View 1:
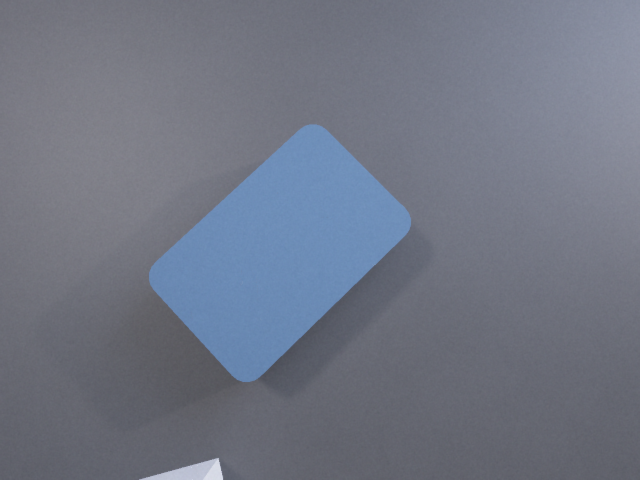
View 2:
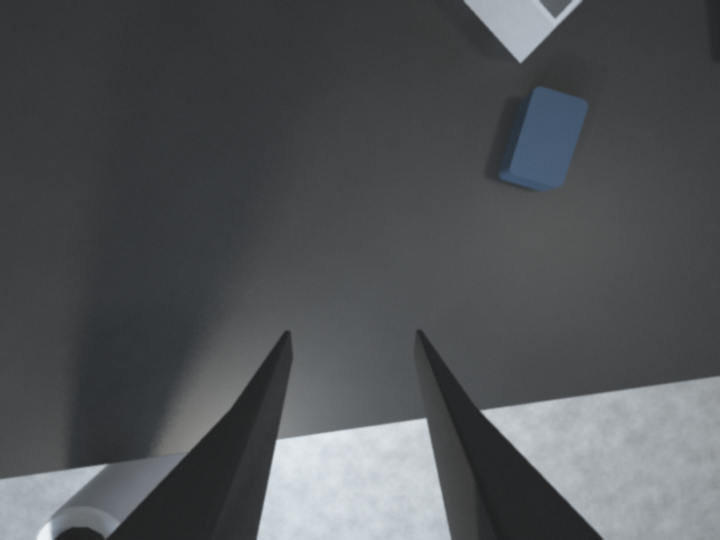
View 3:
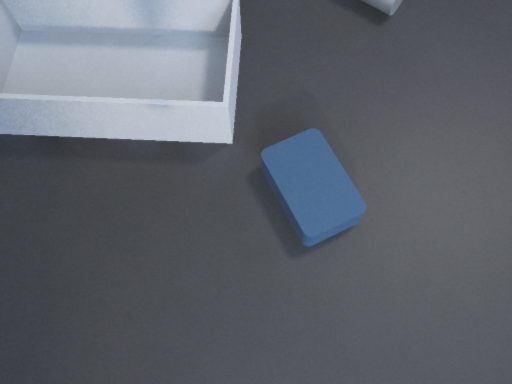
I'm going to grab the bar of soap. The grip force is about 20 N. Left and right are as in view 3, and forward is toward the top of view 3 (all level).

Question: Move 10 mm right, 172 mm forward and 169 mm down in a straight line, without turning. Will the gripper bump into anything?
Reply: Yes.
